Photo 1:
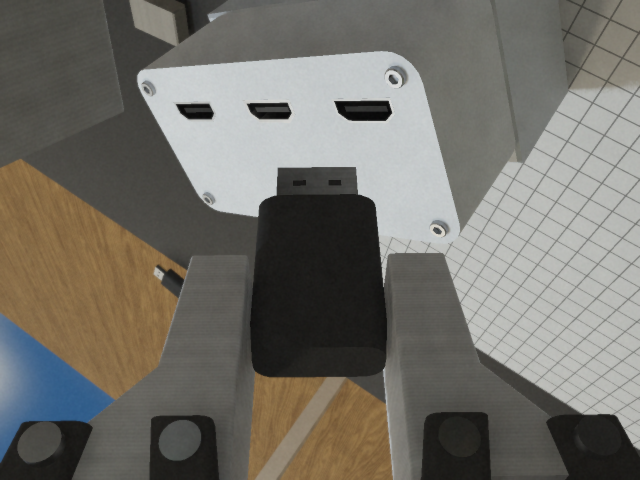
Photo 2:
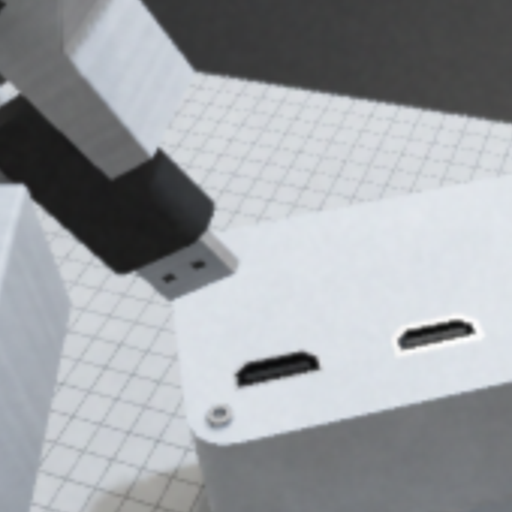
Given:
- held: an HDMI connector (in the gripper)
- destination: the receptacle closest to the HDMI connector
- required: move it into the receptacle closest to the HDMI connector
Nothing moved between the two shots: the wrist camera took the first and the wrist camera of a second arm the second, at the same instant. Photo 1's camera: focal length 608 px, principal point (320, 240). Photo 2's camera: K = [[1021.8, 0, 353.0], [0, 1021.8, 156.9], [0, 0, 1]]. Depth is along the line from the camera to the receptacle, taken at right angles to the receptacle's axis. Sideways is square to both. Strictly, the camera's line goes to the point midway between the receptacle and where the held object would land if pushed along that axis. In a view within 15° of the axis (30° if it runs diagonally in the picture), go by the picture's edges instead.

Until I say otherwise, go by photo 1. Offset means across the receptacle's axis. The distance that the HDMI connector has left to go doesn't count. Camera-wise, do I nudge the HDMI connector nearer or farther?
farther
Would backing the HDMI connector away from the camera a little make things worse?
No
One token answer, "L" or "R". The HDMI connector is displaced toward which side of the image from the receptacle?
R
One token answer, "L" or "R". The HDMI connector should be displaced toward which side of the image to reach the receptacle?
L
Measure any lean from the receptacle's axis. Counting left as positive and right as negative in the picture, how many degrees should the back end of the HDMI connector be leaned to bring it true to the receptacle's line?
28°
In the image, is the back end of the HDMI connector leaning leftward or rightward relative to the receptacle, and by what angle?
Rightward, 28°
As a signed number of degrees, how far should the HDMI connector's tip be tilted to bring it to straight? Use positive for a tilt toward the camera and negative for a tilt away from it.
+19°
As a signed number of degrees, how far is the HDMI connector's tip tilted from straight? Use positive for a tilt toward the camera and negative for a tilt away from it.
-19°
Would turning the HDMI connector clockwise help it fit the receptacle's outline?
No.
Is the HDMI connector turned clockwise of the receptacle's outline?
Yes.
